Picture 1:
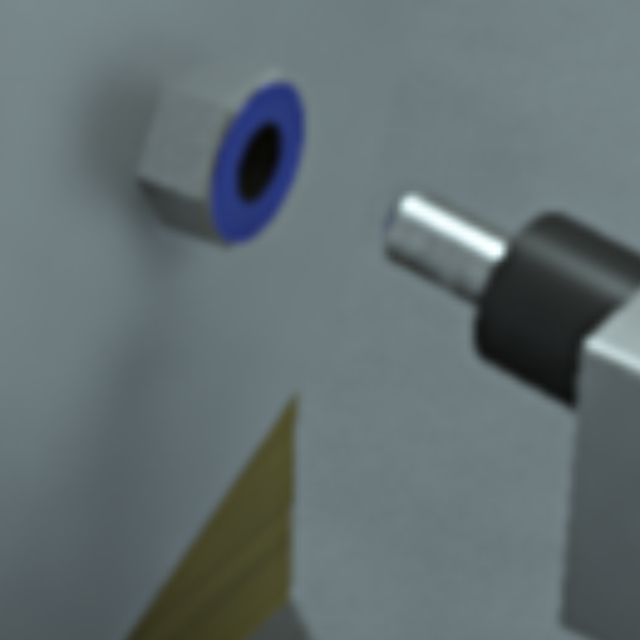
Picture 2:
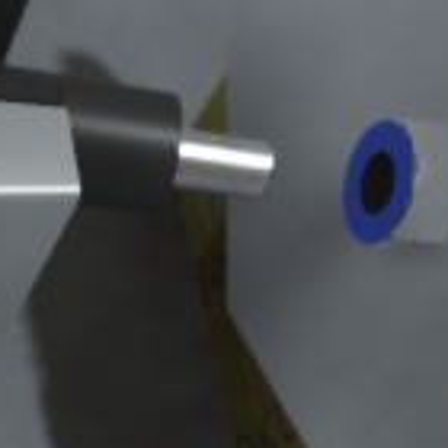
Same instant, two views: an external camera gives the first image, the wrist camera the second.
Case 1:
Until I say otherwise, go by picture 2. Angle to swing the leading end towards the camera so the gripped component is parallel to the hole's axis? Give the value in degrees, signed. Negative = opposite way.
-8
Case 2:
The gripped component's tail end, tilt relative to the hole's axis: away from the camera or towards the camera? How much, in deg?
away, 8°
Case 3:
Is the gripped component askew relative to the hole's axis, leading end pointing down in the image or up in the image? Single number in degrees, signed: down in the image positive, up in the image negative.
3
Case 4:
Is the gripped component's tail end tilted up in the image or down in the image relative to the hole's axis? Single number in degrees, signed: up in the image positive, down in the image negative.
3
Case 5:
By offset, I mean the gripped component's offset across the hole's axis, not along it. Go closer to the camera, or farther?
Closer.
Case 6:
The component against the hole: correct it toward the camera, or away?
toward the camera
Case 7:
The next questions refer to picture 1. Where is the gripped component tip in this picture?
(400, 222)
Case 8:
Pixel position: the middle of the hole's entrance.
(258, 162)
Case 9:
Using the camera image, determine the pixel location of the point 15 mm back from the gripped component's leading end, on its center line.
(571, 313)
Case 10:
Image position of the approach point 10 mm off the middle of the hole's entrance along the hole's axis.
(376, 204)
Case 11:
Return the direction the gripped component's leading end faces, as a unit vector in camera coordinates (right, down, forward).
[-0.75, -0.39, 0.54]
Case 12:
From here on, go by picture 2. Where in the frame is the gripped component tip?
(268, 171)
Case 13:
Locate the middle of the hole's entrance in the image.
(377, 182)
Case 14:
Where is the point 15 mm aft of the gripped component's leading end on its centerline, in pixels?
(122, 149)
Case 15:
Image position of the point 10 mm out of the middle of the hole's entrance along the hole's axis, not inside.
(290, 173)
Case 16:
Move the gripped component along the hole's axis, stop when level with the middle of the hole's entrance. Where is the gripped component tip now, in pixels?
(373, 183)
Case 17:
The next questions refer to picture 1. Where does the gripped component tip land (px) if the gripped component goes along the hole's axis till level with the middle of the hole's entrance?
(255, 171)
